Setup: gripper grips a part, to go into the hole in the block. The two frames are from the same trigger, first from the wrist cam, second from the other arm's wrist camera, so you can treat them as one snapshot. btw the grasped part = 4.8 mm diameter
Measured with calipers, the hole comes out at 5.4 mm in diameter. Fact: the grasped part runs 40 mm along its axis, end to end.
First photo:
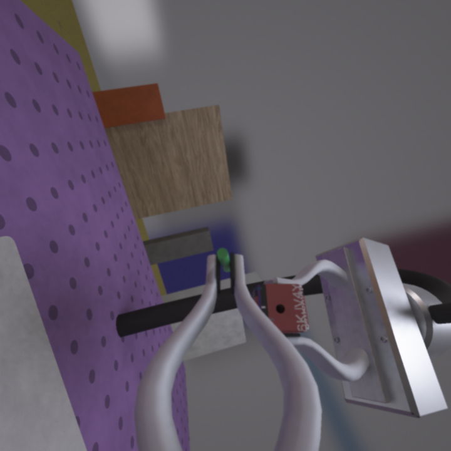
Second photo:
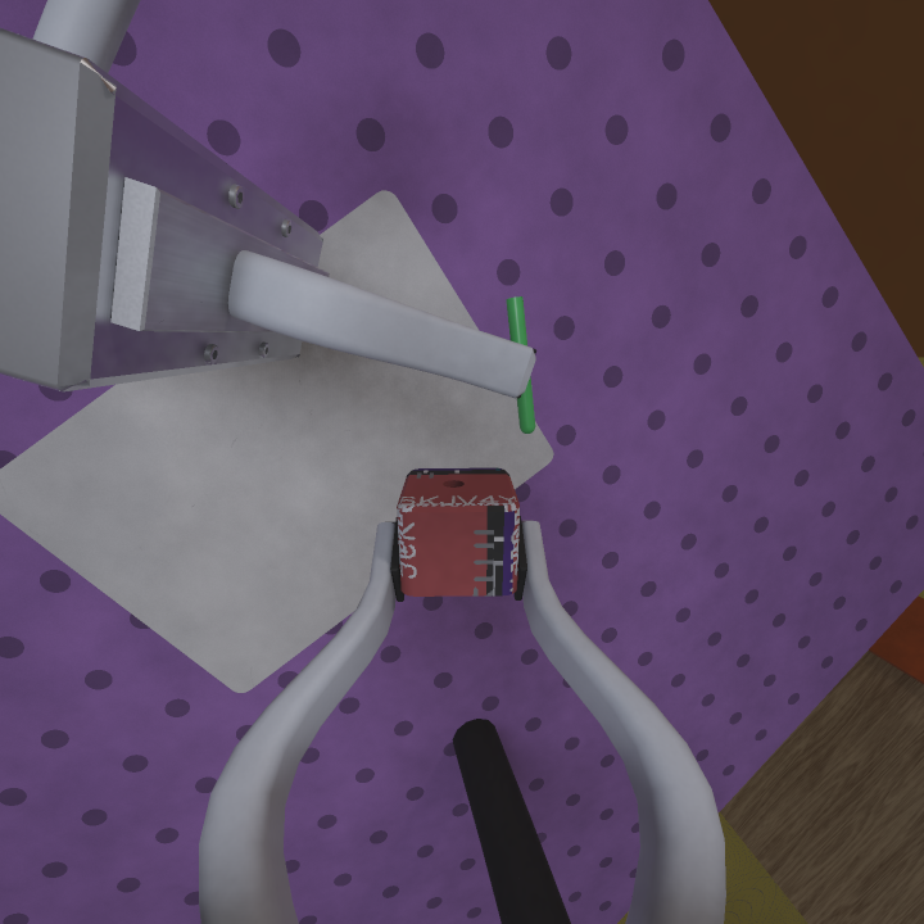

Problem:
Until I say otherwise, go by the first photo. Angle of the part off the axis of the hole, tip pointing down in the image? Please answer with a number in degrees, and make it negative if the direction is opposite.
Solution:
-7
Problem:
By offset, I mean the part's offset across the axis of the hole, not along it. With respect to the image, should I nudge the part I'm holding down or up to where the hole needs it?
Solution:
down
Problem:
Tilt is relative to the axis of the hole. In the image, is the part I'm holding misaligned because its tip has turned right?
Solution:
Yes
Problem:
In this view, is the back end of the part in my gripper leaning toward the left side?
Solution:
Yes
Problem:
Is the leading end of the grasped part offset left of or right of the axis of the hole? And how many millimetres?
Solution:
left, 31.0 mm
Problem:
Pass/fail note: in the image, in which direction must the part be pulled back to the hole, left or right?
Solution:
Right
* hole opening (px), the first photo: (280, 308)
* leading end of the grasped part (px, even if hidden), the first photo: (227, 268)
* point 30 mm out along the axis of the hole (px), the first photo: (295, 299)
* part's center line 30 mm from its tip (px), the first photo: (223, 258)
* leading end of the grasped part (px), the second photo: (528, 433)
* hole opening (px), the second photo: (453, 483)
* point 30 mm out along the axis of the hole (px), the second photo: (452, 358)
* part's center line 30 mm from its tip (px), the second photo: (518, 332)
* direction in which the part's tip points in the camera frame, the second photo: [0.13, 0.97, 0.22]
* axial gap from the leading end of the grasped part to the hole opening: 5.1 mm
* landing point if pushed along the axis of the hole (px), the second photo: (527, 450)
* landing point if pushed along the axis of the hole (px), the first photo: (227, 271)
